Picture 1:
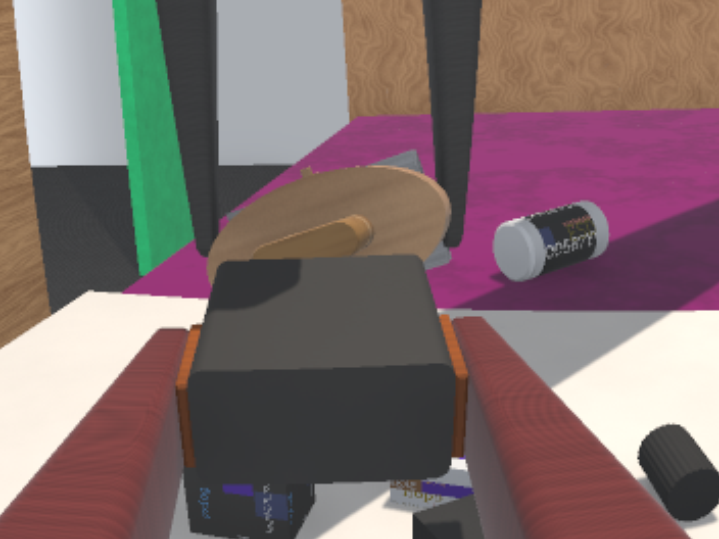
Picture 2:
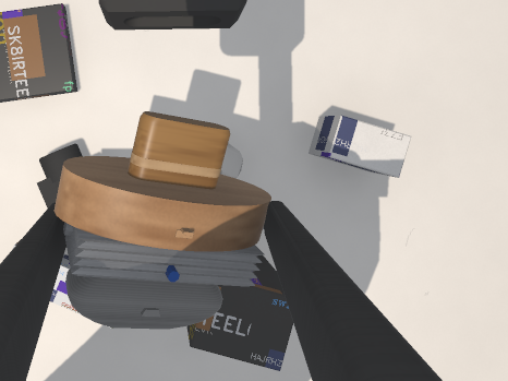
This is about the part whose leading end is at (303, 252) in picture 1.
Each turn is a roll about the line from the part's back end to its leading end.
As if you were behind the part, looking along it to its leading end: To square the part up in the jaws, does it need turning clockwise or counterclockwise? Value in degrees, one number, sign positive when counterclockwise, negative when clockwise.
17
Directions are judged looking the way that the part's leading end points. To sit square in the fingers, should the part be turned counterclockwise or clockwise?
counterclockwise
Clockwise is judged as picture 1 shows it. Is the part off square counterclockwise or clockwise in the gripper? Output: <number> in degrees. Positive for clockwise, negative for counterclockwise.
-17
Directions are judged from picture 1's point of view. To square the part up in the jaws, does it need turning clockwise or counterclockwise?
clockwise
